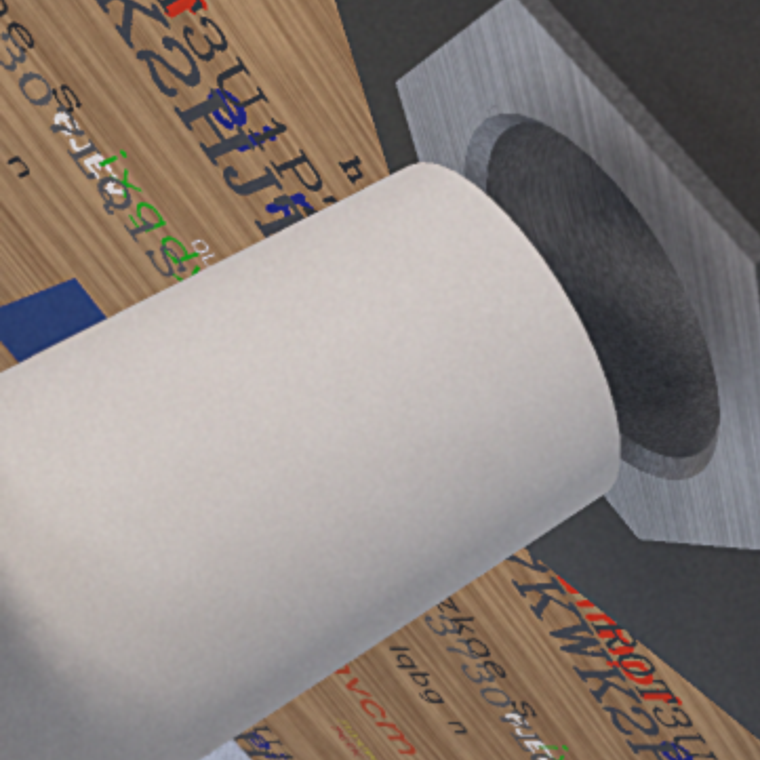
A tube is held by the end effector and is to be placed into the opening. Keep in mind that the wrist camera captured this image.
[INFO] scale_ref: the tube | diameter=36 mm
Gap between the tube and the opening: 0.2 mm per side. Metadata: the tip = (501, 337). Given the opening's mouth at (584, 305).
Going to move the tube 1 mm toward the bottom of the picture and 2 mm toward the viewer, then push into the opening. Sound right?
Yes. It's already straight, so go ahead.
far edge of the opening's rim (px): (524, 339)
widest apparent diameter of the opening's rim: 376 px
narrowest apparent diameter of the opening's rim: 157 px
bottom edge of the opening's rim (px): (677, 465)
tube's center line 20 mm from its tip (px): (322, 441)
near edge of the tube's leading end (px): (567, 297)
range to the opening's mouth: 14.5 cm
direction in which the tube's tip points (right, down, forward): [0.76, -0.51, 0.41]
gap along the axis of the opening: 9 mm
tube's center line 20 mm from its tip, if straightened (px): (322, 441)
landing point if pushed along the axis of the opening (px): (571, 296)
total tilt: 0°
